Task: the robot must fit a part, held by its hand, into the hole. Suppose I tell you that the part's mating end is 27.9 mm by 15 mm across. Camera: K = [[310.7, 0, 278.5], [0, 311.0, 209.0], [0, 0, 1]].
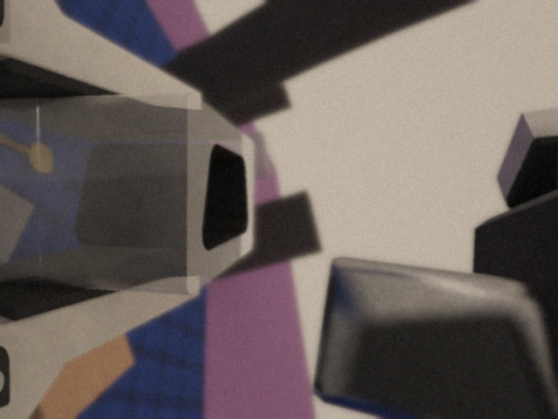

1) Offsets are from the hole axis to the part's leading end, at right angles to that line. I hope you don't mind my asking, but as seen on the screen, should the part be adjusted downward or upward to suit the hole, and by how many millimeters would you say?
Upward, 18 mm

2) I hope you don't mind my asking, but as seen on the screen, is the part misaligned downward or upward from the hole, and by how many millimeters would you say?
Downward, 18 mm

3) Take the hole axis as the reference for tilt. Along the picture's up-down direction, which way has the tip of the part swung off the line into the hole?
Upward

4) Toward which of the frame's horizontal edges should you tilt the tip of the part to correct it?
Toward the bottom edge

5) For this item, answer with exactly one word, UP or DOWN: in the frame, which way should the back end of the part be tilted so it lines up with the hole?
UP

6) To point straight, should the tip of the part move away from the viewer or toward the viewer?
toward

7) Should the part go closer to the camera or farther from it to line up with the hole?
Farther

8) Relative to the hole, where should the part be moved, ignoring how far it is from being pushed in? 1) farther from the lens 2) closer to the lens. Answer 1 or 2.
1

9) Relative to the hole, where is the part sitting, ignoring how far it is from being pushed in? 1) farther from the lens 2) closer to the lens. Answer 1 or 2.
2
